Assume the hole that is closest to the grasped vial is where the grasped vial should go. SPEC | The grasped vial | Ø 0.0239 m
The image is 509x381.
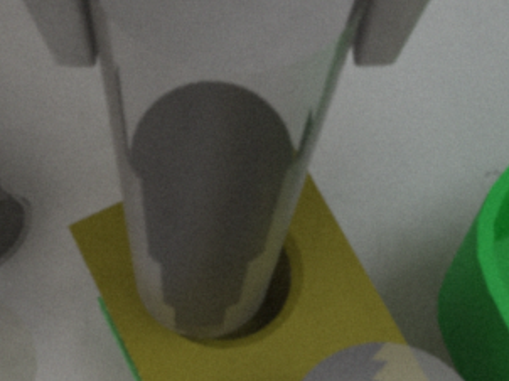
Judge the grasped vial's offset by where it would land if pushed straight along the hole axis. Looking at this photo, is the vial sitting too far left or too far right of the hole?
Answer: It's sitting too far left.

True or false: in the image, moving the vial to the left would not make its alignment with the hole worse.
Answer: False

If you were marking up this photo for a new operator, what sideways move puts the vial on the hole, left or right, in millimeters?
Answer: Right, 4.1 mm

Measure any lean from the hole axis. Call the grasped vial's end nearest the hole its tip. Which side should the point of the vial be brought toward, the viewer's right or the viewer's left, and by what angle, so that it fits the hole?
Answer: The viewer's right, 3°

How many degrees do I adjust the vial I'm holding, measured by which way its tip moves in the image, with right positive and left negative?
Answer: 3°

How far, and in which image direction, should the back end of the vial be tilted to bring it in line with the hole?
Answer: 3° to the left

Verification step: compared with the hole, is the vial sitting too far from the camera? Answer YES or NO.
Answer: NO
